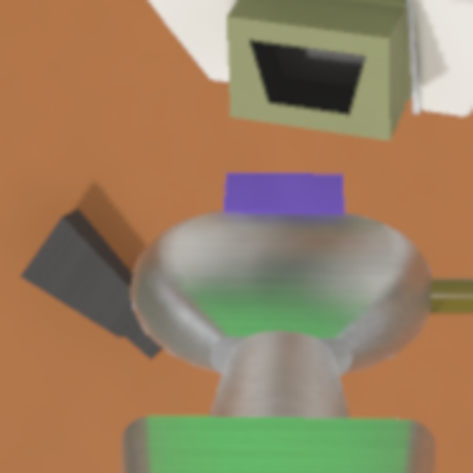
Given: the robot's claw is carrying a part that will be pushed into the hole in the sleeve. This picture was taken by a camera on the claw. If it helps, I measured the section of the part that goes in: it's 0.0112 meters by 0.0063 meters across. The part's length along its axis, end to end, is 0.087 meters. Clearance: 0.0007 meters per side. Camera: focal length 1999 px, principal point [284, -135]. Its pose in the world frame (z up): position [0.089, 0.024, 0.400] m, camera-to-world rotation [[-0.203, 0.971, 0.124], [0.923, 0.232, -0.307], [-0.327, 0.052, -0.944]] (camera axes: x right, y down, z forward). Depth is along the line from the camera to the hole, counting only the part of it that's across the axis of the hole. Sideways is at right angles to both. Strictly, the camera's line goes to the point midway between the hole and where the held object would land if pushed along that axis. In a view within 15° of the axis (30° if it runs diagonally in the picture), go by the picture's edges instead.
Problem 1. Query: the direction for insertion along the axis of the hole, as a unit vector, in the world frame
[-0.37, -0.08, -0.93]

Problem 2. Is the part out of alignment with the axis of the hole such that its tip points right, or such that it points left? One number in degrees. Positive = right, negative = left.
-11

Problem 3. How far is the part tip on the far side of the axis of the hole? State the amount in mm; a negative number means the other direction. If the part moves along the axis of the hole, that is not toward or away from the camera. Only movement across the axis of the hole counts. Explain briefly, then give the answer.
Tip at [284, 201], hole at [307, 78]
Gap along the axis ≈ 19.4 mm
Pushed straight in, it lands at [340, 97]
Its miss has a component of 0.1 px away from the camera
Scale that way ≈ 7.72 px/mm
Offset = 0.1 / 7.72 = 0.0 mm
Final answer: 0.0

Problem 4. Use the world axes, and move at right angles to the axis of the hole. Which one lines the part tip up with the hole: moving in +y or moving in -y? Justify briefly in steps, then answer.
Move right ≈ -3.9 mm, along [0.28, 0.94, -0.19]
Move away from the camera ≈ 0.0 mm, along [0.89, -0.33, -0.32]
y: -3.9 × 0.94 + 0.0 × -0.33 = -3.7 mm
Final answer: -y

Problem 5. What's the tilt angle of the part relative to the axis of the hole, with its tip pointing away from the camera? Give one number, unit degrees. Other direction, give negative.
17

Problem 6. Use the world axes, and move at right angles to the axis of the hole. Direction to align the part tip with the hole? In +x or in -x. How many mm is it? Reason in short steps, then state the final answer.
Move right ≈ -3.9 mm, along [0.28, 0.94, -0.19]
Move away from the camera ≈ 0.0 mm, along [0.89, -0.33, -0.32]
x: -3.9 × 0.28 + 0.0 × 0.89 = -1.1 mm
Final answer: 1.1 mm -x

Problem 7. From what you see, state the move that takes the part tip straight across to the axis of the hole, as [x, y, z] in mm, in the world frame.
[-1.1, -3.7, 0.8]

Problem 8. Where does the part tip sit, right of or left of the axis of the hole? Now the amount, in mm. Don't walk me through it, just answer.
3.9 mm right

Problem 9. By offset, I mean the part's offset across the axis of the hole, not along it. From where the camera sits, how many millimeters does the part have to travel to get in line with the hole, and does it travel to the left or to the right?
3.9 mm, to the left

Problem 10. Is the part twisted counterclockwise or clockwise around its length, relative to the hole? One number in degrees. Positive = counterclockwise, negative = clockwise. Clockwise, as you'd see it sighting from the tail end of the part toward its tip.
-1

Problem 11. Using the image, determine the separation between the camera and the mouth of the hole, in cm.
21.1 cm

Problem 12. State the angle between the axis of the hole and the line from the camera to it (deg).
36

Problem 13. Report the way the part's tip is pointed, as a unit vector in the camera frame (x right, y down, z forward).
[0.01, -0.27, 0.96]
